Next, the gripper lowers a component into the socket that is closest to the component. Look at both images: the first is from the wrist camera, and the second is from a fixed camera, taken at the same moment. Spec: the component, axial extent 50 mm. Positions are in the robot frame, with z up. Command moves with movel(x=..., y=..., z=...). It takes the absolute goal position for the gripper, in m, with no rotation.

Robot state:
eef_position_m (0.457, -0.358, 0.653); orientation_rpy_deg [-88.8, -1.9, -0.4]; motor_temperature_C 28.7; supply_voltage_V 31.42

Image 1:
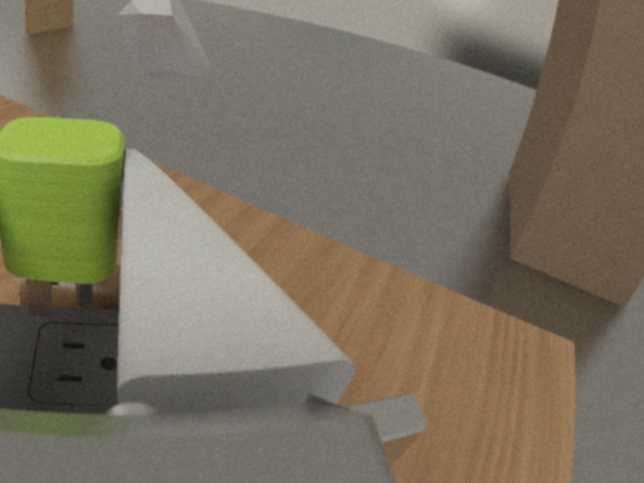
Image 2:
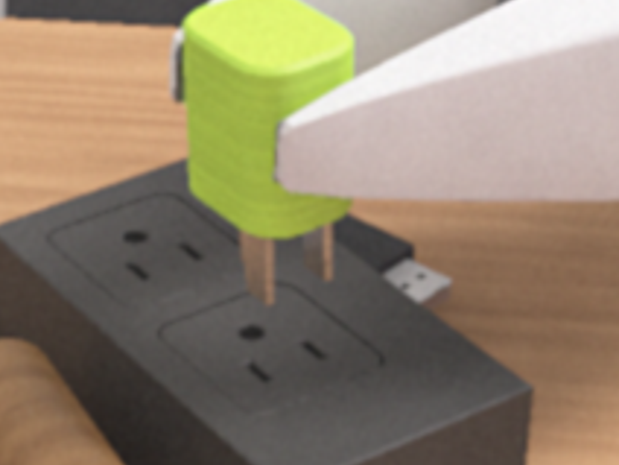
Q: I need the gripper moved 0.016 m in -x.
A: movel(x=0.441, y=-0.358, z=0.653)
